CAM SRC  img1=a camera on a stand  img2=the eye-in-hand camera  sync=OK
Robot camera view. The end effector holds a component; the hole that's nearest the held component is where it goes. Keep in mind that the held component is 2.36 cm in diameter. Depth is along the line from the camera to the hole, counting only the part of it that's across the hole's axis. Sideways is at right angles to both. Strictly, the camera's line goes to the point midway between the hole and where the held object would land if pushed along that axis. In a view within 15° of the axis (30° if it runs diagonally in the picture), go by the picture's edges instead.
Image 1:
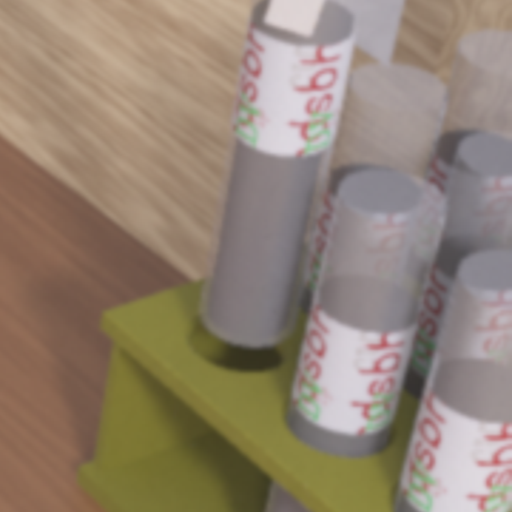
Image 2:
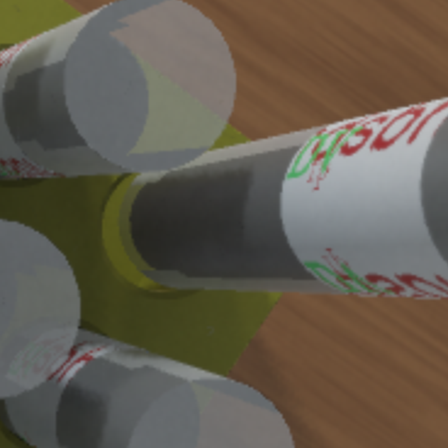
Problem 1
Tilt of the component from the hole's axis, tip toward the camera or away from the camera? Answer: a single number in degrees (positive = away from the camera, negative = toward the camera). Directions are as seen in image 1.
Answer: 3
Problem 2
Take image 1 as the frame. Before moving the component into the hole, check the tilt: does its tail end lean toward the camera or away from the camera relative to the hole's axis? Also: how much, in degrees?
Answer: 3 degrees toward
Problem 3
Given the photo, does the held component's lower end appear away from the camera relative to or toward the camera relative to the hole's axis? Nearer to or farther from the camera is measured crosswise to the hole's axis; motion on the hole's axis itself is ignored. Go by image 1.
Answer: toward
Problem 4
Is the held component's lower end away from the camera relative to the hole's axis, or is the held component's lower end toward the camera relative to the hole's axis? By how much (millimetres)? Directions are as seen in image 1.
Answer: 1.2 mm toward
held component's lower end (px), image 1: (246, 319)
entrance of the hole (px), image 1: (238, 340)
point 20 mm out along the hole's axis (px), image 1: (251, 277)
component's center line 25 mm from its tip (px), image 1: (261, 242)
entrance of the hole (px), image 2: (166, 228)
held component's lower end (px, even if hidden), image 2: (178, 223)
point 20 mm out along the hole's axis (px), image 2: (213, 231)
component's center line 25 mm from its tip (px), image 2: (242, 217)
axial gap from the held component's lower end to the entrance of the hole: 7.9 mm
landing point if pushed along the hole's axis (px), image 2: (161, 222)
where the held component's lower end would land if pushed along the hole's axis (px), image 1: (241, 343)
